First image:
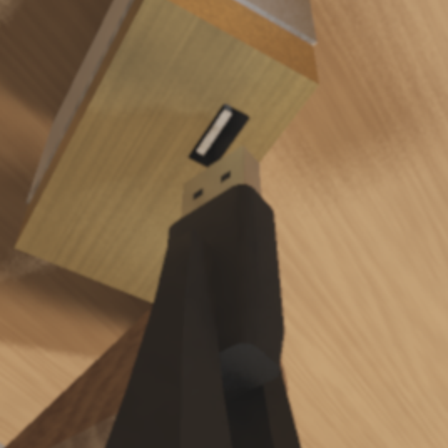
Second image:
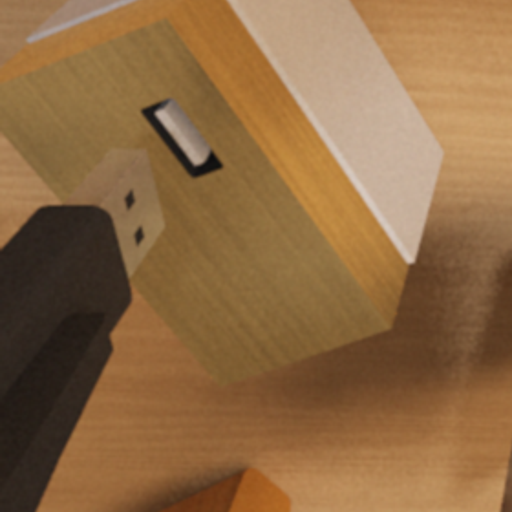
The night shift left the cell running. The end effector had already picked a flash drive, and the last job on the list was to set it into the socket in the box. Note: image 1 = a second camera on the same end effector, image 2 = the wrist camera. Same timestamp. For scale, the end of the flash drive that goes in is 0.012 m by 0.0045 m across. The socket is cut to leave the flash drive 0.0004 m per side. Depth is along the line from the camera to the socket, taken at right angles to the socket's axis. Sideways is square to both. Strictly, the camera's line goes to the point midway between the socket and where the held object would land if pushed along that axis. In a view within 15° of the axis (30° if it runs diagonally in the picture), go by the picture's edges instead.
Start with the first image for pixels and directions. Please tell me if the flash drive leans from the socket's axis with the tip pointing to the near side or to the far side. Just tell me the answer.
Far side
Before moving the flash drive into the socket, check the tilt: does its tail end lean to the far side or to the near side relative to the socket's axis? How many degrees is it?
Near side, 2.0°
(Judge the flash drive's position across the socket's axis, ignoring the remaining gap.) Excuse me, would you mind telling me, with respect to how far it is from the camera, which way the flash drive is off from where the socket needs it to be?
Too near the camera
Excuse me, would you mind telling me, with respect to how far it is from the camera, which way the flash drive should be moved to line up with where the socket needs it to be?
Farther from the camera
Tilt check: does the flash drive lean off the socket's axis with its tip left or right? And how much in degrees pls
Left, 0.9°
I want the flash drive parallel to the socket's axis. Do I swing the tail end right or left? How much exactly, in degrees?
Left, 0.9°
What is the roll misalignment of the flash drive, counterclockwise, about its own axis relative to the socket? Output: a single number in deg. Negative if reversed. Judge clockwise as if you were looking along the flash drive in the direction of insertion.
-22.1
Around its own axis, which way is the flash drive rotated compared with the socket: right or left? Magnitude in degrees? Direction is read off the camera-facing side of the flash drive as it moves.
Right, 22.1°
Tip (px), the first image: [220, 173]
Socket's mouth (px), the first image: [218, 137]
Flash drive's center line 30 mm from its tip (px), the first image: [220, 310]
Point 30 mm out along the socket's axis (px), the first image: [214, 259]
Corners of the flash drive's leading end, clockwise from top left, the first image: [182, 183], [243, 143], [260, 163], [199, 201]
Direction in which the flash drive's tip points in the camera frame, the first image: [0.00, -0.67, 0.74]
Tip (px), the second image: [138, 187]
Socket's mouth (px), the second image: [182, 139]
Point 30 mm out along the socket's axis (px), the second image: [63, 311]
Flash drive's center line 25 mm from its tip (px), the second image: [16, 346]
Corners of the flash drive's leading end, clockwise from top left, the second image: [110, 147], [147, 147], [166, 226], [130, 226]
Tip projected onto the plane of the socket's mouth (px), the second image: [177, 132]
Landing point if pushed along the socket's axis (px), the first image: [221, 132]
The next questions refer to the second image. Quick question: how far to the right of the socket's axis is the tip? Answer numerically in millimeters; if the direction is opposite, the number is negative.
-1.0
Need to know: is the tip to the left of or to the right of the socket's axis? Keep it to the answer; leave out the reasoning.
Left
